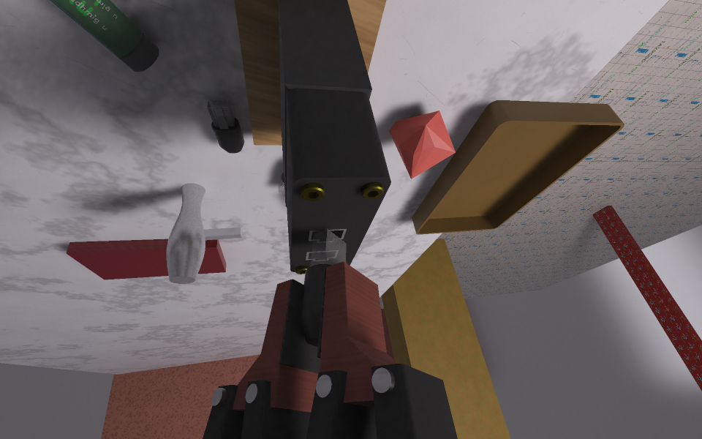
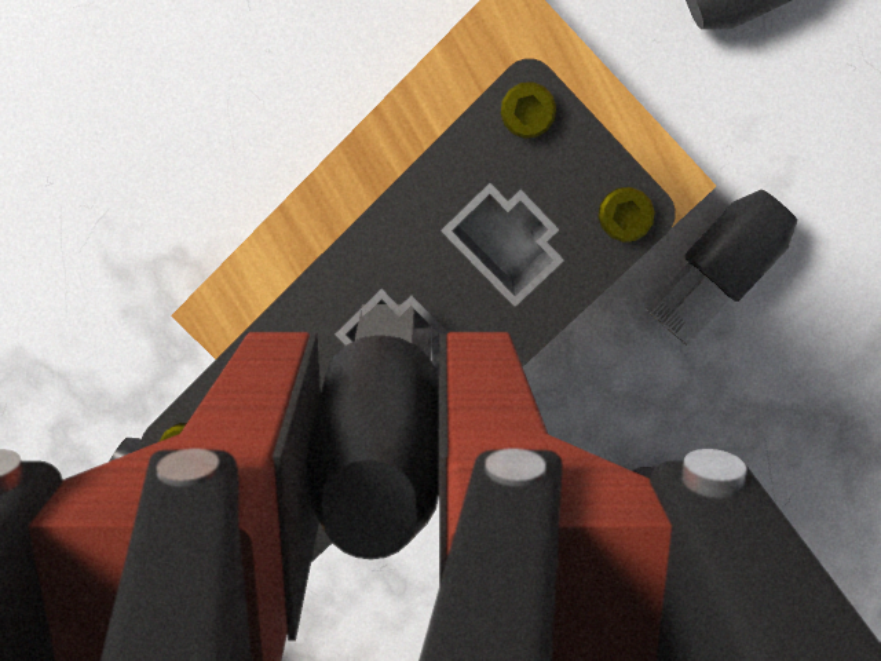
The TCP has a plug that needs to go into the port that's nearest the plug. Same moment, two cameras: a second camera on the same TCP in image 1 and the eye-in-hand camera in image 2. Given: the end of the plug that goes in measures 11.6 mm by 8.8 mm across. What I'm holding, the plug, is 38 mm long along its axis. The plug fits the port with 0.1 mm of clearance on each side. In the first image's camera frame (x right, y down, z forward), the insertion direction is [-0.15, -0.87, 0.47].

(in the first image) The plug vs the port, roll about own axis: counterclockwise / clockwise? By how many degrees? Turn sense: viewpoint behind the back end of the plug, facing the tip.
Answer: Clockwise, 45°
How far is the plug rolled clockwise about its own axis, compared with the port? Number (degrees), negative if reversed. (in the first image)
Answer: +45
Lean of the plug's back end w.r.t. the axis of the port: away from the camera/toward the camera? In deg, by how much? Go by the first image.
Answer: Toward, 9°
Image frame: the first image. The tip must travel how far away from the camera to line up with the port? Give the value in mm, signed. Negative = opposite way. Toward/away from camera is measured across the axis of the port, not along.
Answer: -0.2
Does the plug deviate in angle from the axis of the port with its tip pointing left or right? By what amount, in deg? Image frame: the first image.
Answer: Right, 9°
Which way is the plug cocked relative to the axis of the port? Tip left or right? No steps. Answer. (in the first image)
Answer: Right
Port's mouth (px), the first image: (327, 234)
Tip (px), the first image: (330, 238)
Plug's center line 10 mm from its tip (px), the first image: (328, 261)
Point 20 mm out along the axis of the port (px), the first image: (333, 286)
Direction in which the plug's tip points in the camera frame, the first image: [0.02, -0.80, 0.61]
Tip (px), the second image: (389, 345)
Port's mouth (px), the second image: (394, 348)
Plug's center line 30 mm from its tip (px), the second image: (374, 467)
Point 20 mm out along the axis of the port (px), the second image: (378, 385)
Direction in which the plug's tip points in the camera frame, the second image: [0.00, -0.40, 0.92]
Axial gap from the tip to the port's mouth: 1.5 mm
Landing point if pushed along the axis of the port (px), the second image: (390, 343)
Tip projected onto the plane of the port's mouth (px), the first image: (329, 234)
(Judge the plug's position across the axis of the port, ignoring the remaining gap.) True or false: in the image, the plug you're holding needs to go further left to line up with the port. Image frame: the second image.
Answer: False
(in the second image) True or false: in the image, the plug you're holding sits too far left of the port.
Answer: True
